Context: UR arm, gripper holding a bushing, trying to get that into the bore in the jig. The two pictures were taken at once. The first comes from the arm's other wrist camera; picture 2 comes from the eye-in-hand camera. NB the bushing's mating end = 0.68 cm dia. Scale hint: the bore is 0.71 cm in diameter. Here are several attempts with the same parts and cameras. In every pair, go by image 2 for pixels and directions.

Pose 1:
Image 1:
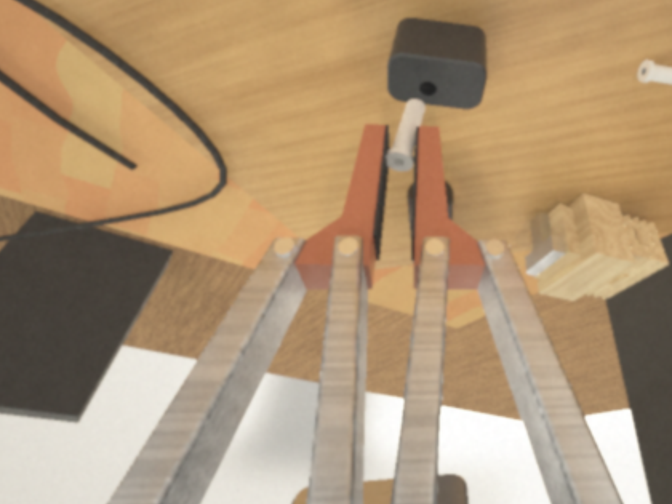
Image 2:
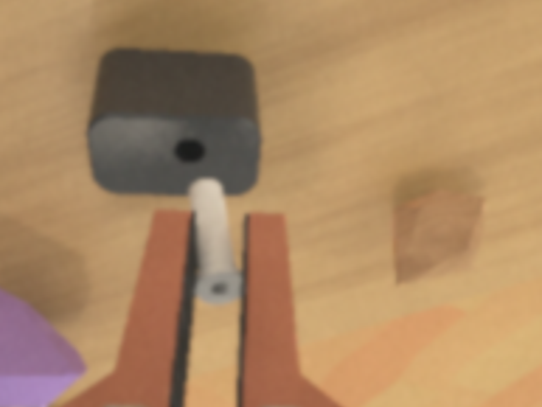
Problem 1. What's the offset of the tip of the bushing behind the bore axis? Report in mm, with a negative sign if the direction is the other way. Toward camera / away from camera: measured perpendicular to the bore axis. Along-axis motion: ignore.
1.1

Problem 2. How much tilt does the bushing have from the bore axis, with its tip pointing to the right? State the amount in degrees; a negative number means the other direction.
-5
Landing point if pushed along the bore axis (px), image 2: x=205, y=155
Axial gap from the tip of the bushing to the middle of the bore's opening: 12.0 mm

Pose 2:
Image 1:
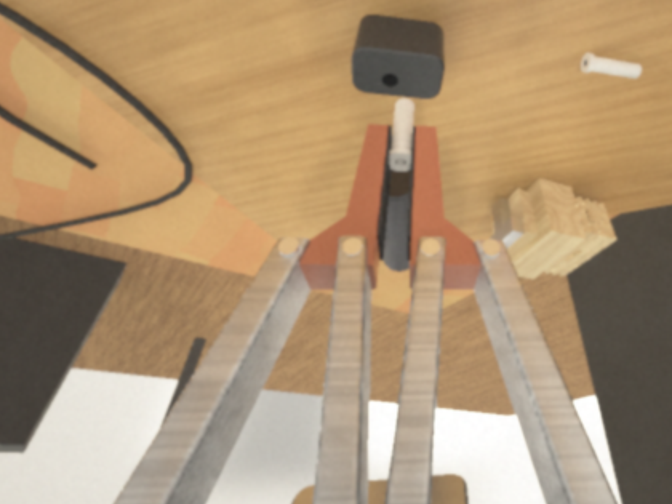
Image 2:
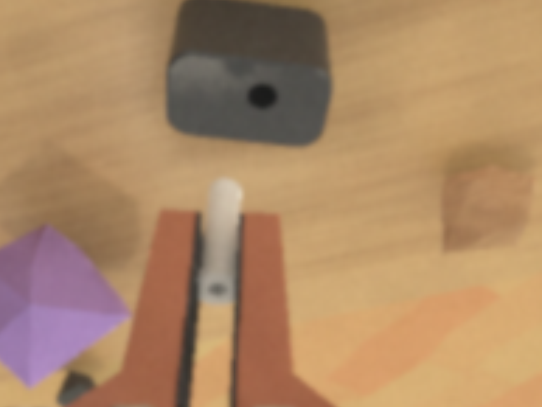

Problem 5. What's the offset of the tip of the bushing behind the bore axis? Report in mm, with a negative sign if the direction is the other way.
7.7

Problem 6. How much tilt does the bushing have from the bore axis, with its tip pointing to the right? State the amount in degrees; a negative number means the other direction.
0

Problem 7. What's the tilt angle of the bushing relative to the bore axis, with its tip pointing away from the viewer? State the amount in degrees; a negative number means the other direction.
0
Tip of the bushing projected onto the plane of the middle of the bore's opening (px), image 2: x=230, y=121
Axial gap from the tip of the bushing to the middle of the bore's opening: 24.2 mm

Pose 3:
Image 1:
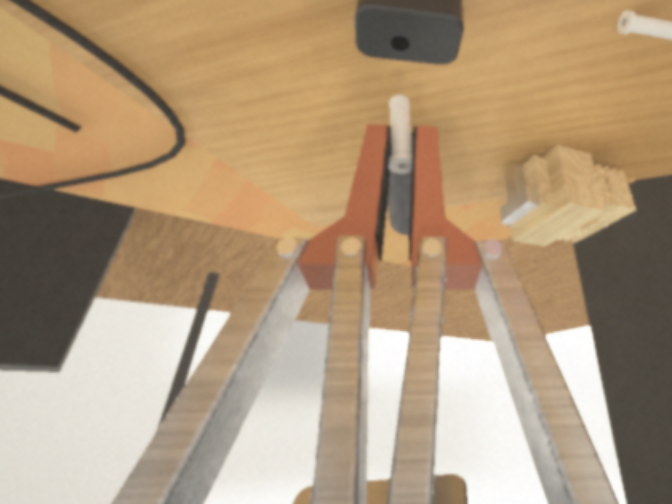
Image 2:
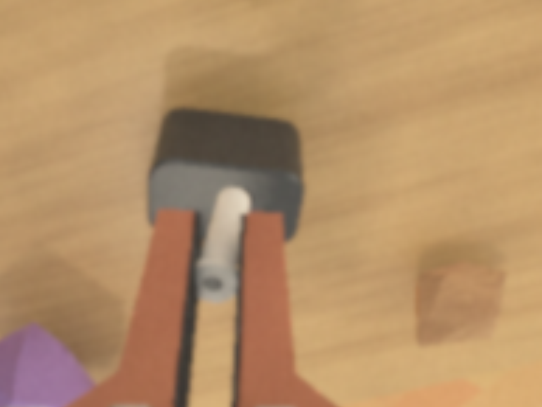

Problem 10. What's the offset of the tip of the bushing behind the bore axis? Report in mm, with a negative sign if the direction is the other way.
-11.6

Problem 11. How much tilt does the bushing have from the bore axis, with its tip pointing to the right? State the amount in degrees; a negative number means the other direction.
6

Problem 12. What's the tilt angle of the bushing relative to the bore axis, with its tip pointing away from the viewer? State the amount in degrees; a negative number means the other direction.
0
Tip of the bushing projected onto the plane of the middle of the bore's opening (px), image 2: x=236, y=158
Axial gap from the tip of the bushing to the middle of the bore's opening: 17.4 mm
